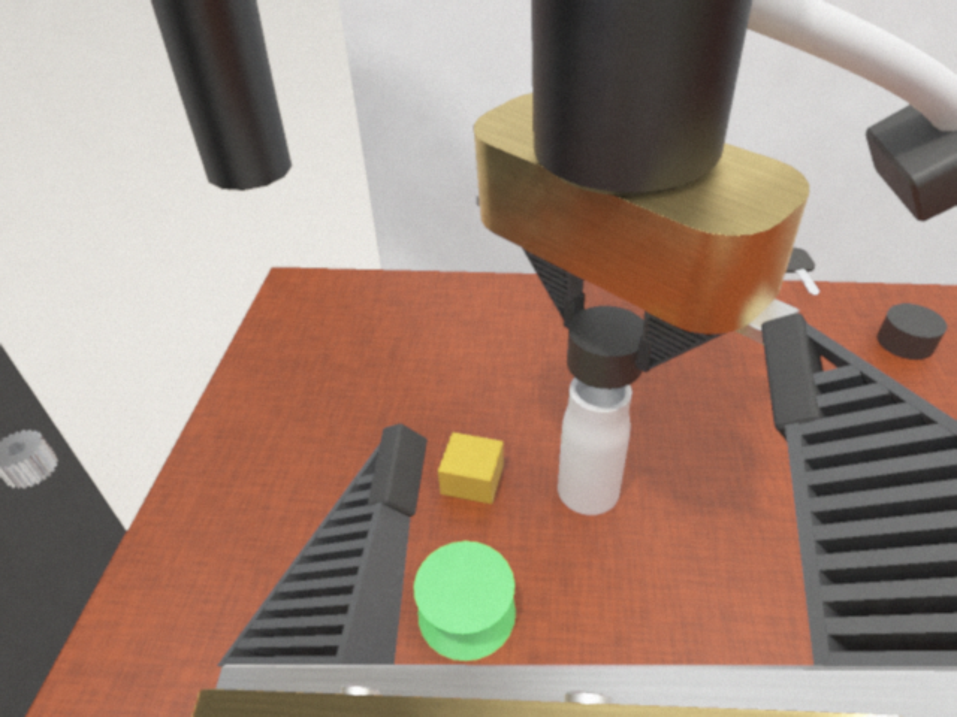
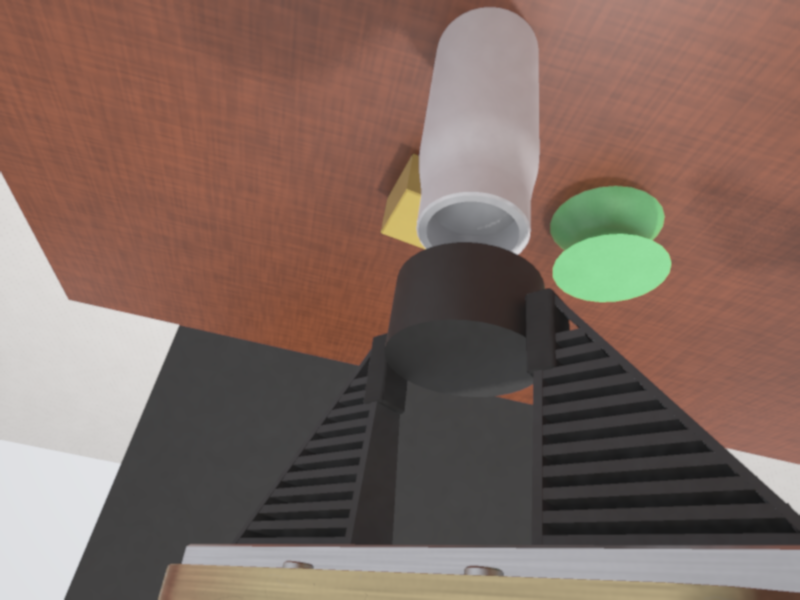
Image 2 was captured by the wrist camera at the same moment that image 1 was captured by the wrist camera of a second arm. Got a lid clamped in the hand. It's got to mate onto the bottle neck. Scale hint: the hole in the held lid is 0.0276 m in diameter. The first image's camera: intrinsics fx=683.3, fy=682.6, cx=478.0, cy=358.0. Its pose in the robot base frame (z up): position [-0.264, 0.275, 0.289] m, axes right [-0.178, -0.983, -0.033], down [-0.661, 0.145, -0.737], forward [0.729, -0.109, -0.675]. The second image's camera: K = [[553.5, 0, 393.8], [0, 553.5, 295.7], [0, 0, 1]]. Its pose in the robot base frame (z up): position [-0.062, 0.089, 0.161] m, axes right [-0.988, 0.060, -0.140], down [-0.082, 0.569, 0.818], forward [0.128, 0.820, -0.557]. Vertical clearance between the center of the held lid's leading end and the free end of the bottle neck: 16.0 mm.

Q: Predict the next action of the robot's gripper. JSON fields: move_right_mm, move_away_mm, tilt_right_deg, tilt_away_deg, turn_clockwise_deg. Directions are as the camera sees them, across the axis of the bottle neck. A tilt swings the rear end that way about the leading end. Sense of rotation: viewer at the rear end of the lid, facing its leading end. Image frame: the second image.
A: {"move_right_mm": -0.3, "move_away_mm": 0.1, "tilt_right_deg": 0, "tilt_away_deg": 0, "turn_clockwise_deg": 0}
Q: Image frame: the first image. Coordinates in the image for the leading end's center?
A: (604, 363)
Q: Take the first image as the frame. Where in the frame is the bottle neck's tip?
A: (600, 389)
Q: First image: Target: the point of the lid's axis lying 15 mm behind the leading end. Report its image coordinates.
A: (607, 336)
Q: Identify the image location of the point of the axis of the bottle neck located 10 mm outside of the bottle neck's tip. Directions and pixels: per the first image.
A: (602, 372)
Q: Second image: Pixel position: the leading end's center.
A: (469, 288)
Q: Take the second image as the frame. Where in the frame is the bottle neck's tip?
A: (472, 234)
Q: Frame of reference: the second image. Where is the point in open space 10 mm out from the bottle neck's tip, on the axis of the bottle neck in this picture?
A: (469, 267)
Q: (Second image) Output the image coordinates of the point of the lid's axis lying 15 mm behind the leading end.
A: (464, 347)
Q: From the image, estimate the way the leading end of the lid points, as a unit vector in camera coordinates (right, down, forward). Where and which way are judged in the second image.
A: [0.14, -0.82, 0.56]
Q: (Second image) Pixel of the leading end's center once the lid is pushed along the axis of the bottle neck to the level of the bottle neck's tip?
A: (473, 234)
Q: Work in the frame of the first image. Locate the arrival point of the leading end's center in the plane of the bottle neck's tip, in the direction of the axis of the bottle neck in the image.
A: (601, 389)
